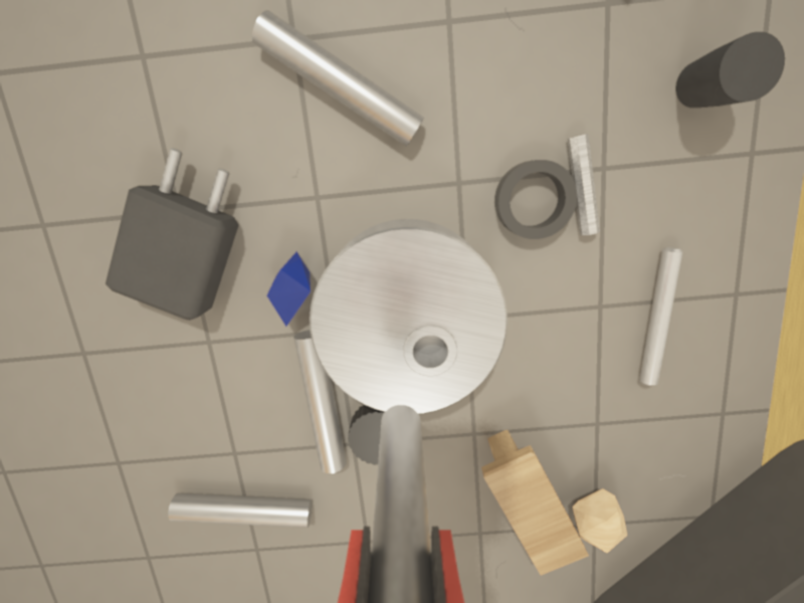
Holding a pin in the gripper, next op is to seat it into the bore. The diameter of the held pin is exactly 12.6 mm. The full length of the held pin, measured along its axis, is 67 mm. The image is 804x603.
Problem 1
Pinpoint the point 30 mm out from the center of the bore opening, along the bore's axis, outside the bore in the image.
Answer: (436, 389)
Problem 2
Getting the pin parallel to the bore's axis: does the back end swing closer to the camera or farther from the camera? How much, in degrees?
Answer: 0°
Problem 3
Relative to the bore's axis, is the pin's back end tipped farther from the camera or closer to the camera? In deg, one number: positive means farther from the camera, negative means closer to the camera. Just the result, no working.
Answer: 0
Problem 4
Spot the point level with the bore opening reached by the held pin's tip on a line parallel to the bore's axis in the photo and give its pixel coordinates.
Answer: (401, 382)
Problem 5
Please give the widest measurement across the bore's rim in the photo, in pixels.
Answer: 36
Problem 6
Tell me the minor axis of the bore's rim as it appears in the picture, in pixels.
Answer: 33
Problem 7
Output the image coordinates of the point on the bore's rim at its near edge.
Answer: (429, 335)
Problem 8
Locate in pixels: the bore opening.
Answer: (430, 351)
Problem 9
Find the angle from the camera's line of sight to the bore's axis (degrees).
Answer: 23
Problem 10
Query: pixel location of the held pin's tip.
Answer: (400, 421)
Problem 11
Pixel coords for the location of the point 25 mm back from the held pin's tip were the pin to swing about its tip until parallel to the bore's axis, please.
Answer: (400, 472)
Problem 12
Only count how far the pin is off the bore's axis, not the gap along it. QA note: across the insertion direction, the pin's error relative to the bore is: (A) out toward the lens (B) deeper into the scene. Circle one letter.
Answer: B
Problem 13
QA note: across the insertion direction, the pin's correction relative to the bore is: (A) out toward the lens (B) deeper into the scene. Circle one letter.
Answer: A
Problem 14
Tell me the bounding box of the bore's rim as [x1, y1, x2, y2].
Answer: [412, 335, 448, 368]
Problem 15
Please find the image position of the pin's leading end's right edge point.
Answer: (420, 420)
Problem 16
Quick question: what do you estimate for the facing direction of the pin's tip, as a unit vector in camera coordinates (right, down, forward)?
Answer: [0.00, -0.28, 0.96]
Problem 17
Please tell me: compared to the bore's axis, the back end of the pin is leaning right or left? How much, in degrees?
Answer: 0°
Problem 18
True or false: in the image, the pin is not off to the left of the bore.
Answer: False
